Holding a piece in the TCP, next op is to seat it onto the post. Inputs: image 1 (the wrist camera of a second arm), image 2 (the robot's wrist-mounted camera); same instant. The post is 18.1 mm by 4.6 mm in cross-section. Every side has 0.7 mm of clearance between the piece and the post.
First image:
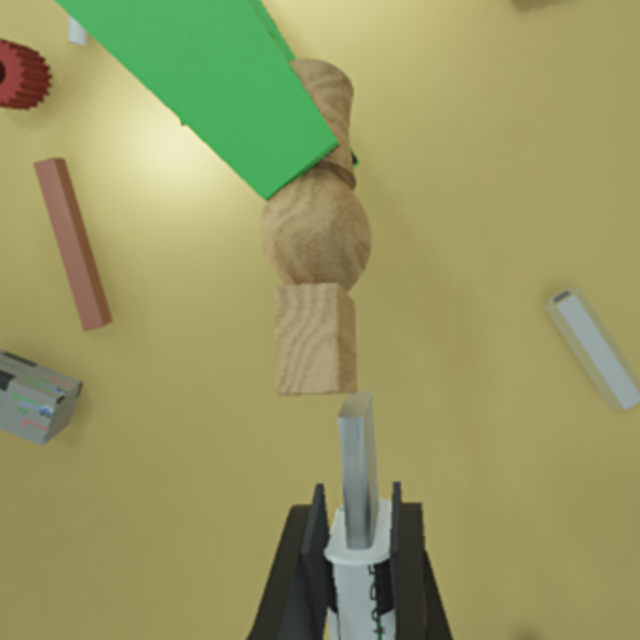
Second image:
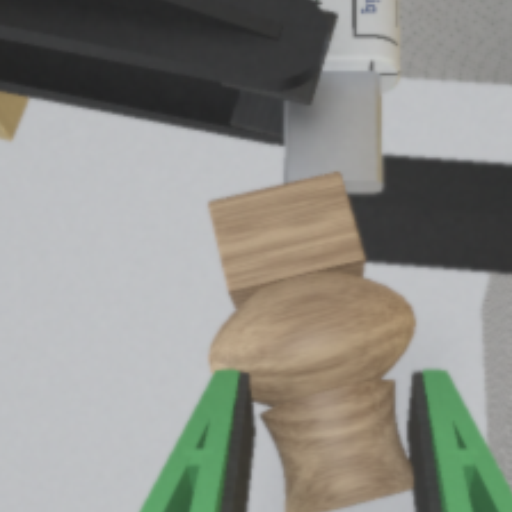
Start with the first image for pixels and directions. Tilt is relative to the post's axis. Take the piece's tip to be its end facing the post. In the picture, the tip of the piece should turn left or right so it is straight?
right

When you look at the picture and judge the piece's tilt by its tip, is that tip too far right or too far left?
The tip is too far left.

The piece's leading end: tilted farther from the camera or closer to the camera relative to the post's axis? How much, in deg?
14.1° closer

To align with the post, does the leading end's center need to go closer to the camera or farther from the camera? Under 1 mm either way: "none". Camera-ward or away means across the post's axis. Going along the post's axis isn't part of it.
Farther

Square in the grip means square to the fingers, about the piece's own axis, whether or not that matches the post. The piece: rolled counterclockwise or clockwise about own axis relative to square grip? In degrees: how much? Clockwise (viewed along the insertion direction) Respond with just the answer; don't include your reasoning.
0.0°

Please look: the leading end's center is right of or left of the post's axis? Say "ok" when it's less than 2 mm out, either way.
Left

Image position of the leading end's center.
[320, 394]

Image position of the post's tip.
[355, 403]

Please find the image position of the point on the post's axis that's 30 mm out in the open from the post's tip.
[345, 236]

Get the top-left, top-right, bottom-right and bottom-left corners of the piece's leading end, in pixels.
[275, 395], [340, 393], [358, 393], [305, 394]

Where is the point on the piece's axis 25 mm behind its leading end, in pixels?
[318, 246]

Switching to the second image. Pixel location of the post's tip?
[333, 187]

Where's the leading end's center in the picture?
[276, 198]

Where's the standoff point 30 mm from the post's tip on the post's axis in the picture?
[333, 345]

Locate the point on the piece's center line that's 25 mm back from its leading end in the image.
[310, 331]

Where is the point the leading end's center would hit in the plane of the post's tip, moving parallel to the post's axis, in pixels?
[276, 175]

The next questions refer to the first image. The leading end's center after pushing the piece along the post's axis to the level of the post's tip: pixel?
[322, 420]

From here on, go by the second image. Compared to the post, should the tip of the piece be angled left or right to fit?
Right.

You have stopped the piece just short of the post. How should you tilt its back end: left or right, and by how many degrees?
Left, 14.3°

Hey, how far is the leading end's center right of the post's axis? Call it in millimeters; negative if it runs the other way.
-10.2
